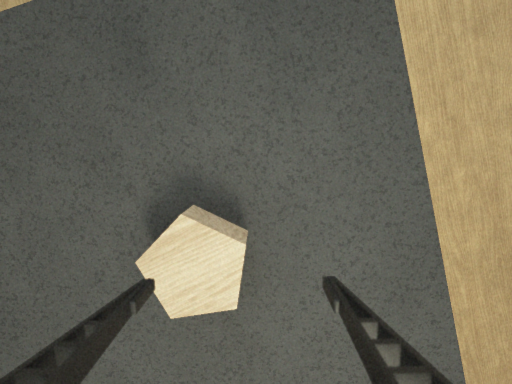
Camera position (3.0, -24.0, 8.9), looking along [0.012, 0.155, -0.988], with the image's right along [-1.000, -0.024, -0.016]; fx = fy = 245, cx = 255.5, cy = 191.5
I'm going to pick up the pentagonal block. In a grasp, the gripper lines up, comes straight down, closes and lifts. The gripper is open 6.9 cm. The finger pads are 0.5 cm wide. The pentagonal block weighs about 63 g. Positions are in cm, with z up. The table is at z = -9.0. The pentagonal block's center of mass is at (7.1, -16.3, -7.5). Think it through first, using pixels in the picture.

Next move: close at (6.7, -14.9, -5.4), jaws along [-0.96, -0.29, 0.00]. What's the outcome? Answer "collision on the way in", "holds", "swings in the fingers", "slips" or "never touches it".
Open fingertips: (147, 308) and (249, 282)
Their height above the table: 3.6 cm
Way in: clear.
Between the pads: nothing. They close 0.6 cm short of it.
Answer: never touches it
